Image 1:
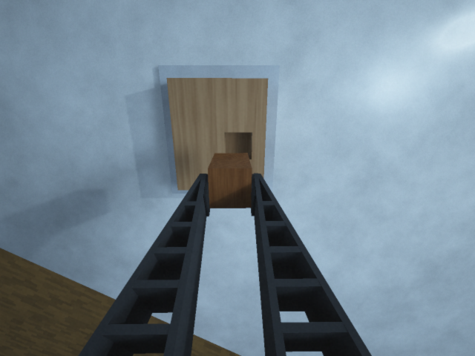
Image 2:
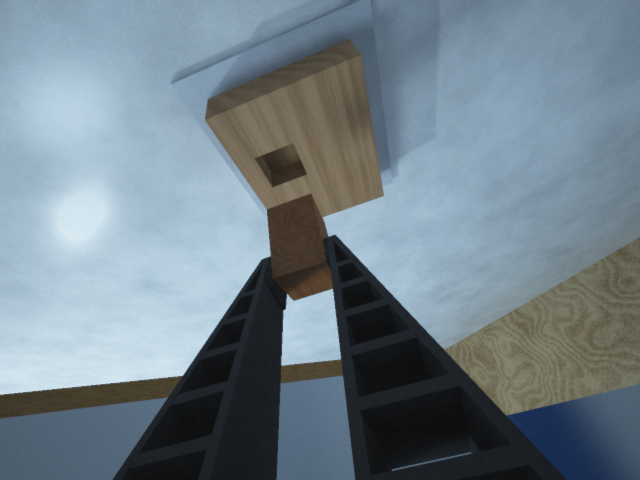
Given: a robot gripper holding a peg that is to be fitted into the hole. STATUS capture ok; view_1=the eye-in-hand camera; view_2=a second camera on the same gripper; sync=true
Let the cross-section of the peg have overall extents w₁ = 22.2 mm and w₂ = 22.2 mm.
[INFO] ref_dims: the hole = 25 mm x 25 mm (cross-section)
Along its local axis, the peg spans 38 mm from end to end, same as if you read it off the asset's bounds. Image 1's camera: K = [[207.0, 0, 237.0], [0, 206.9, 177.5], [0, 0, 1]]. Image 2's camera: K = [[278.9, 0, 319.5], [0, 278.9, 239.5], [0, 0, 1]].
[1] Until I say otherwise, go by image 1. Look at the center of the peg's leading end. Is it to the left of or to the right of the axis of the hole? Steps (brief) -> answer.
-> Tip at x=231, y=168, hole at x=238, y=146
Gap along the axis ≈ 51.5 mm
Pushed straight in, it lands at x=232, y=153
Its miss has a component of 6.1 px to the left
Scale that way ≈ 1.08 px/mm
Offset = 6.1 / 1.08 = 5.6 mm
Answer: Left
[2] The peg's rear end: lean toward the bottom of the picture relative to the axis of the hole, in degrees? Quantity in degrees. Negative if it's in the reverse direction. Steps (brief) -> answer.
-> Tip at x=231, y=168
30 mm back along its center line: x=230, y=183
If it were straight, that would be at x=230, y=183
The difference has a component of 0.0 px toward the bottom of the picture
At about 1.69 px/mm, that's 0.0 / 1.69 = 0.0 mm
Its rear end leans asin(0.0 / 30) = 0° that way
Answer: 0
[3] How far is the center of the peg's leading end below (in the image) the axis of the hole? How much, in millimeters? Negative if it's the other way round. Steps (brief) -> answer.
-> Tip at x=231, y=168, hole at x=238, y=146
Gap along the axis ≈ 51.5 mm
Pushed straight in, it lands at x=232, y=153
Its miss has a component of 7.2 px toward the bottom of the picture
Scale that way ≈ 1.07 px/mm
Offset = 7.2 / 1.07 = 6.7 mm
Answer: 6.7
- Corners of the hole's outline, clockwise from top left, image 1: x=224, y=132, x=252, y=132, x=251, y=159, x=225, y=159
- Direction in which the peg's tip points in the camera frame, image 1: [-0.01, -0.32, 0.95]
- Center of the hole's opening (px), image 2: x=282, y=166
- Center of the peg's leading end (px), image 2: x=297, y=216
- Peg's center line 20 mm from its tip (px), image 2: x=302, y=248
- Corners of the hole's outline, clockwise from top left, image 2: x=254, y=158, x=293, y=143, x=307, y=174, x=272, y=187
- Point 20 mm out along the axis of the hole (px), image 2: x=285, y=187
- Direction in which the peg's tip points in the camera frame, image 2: [-0.18, -0.77, 0.61]
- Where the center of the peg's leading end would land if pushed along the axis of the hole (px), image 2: x=286, y=155
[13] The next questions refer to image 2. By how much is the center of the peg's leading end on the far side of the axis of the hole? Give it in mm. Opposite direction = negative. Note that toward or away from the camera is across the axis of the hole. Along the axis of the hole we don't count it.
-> -7.9
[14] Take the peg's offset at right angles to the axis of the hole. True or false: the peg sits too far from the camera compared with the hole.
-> False
